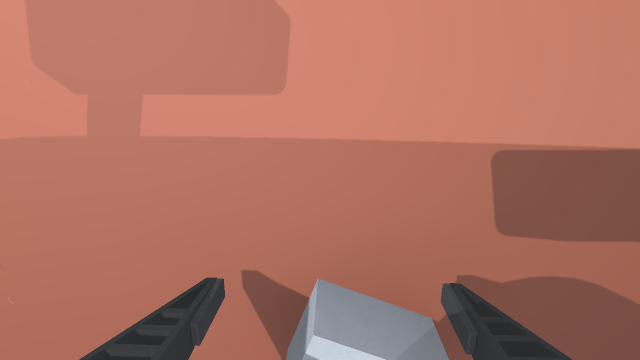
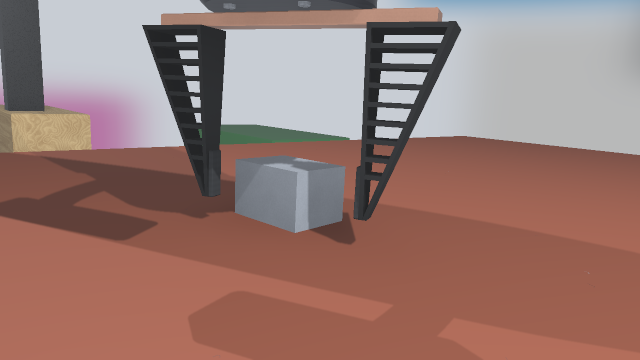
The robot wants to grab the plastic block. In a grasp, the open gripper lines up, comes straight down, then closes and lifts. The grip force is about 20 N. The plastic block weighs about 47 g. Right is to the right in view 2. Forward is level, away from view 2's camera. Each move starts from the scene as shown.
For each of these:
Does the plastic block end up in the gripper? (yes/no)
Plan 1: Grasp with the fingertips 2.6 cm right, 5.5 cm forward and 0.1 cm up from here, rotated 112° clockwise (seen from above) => no
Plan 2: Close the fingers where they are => no
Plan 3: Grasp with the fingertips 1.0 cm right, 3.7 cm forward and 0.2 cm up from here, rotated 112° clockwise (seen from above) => yes
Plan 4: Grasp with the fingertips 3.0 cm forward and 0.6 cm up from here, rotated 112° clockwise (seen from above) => yes
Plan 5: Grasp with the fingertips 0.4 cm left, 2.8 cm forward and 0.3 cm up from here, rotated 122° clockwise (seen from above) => yes
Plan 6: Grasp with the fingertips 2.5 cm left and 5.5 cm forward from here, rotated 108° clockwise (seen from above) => no
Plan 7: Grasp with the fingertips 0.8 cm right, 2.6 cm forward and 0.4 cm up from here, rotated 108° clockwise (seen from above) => yes
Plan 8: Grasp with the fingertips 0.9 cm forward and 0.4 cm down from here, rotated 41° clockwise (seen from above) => no
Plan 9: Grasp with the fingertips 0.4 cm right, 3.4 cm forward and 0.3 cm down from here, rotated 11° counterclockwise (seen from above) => yes
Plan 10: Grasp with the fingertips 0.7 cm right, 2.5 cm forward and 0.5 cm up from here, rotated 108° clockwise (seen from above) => yes
